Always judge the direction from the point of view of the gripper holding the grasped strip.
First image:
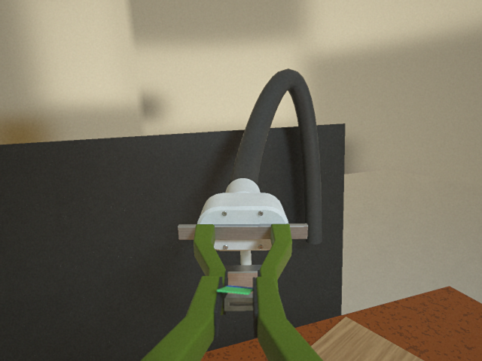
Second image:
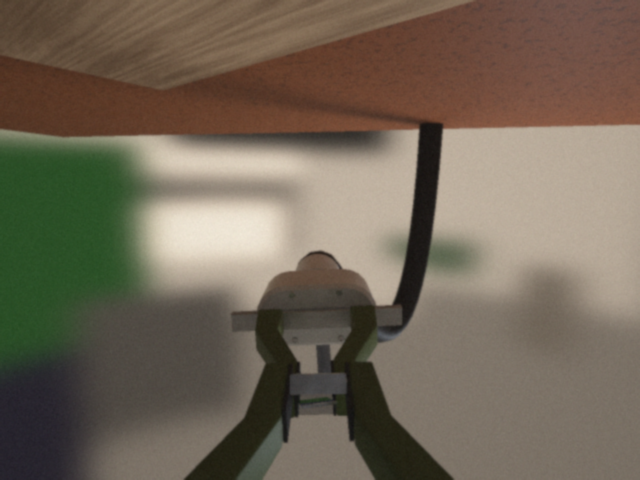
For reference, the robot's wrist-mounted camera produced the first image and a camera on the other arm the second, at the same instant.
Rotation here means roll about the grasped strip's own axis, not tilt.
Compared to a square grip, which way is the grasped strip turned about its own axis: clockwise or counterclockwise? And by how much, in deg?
4 degrees clockwise
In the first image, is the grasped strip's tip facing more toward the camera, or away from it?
away
